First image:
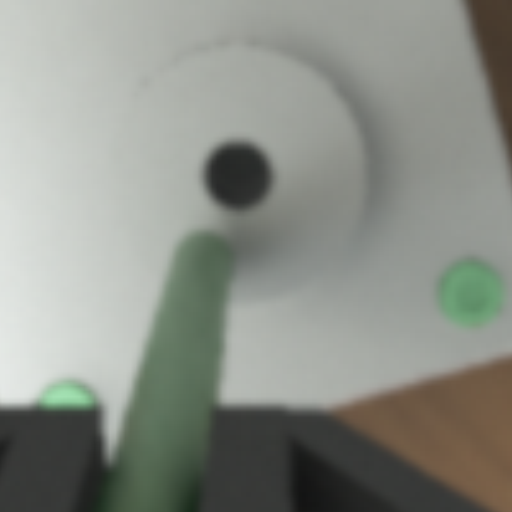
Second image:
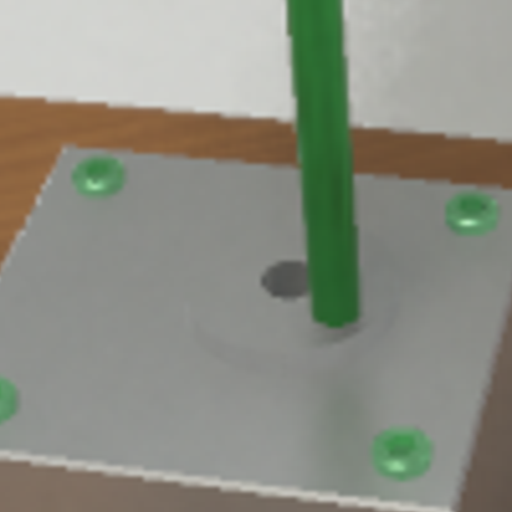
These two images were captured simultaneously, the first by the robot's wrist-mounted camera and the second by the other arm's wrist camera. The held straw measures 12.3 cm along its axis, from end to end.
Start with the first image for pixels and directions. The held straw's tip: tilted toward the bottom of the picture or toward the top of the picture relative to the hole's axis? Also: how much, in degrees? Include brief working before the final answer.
Tip at (203,260)
50 mm back along its center line: (183,358)
If it were straight, that would be at (183,358)
The difference has a component of 0.0 px toward the top of the picture
At about 17.72 px/mm, that's 0.0 / 17.72 = 0.0 mm
Its tail end leans asin(0.0 / 50) = 0° that way
=> 0°
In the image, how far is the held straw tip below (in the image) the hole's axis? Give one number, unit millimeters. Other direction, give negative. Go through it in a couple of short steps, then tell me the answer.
Tip at (203,260), hole at (237,175)
Gap along the axis ≈ 0.8 mm
Pushed straight in, it lands at (203,258)
Its miss has a component of 83.2 px toward the bottom of the picture
Scale that way ≈ 13.47 px/mm
Offset = 83.2 / 13.47 = 6.2 mm
=> 6.2
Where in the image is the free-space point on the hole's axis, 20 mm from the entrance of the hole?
(235,199)
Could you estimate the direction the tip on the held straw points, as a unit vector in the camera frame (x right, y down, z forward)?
[-0.02, -0.21, 0.98]
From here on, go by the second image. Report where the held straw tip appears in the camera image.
(336,309)
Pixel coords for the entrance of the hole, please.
(290,279)
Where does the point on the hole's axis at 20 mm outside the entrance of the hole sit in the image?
(274,96)
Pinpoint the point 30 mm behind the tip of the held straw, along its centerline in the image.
(315,21)
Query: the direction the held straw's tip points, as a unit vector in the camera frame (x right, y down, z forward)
[0.07, 0.74, 0.67]
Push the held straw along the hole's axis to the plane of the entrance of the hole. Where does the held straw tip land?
(336,317)
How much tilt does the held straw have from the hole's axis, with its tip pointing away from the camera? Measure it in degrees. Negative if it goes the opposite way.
0
